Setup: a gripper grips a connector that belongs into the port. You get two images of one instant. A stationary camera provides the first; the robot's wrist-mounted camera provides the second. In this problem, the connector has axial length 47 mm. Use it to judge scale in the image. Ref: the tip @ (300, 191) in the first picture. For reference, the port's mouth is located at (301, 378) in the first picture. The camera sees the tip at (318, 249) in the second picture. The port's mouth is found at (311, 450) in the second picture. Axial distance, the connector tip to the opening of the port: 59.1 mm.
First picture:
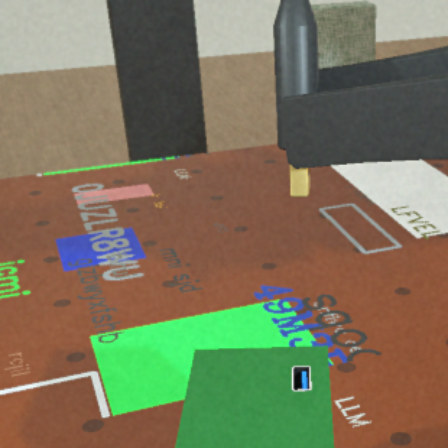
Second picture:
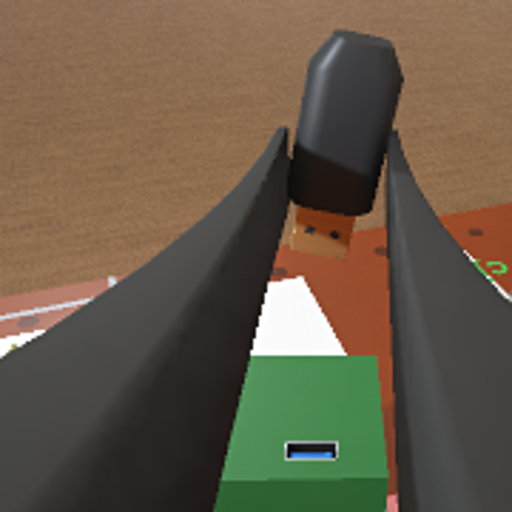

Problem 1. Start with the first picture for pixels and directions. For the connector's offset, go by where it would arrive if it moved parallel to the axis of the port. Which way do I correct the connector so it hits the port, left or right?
left
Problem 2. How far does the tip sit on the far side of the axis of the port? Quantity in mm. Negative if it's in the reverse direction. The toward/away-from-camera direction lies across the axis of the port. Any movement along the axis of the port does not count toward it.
1.0
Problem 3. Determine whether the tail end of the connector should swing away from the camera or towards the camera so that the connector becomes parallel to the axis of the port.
towards
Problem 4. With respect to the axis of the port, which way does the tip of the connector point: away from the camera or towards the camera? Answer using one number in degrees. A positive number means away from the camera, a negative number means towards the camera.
-10
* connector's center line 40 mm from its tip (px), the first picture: (295, 29)
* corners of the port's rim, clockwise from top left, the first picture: (293, 367), (309, 366), (309, 389), (293, 390)
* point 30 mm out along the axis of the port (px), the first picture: (298, 290)
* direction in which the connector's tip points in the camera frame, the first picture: [0.01, 0.92, 0.38]
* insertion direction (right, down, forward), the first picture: [0.00, 0.85, 0.53]
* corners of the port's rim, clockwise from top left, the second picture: (286, 442), (336, 442), (336, 457), (286, 458)
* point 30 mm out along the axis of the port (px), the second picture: (312, 354)
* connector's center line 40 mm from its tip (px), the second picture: (356, 73)
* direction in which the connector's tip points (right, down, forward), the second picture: [-0.21, 0.90, 0.39]
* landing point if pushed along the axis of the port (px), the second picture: (315, 454)
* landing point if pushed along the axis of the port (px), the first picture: (306, 376)
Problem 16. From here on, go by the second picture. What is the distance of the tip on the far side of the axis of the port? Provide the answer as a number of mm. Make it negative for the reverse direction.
-1.4
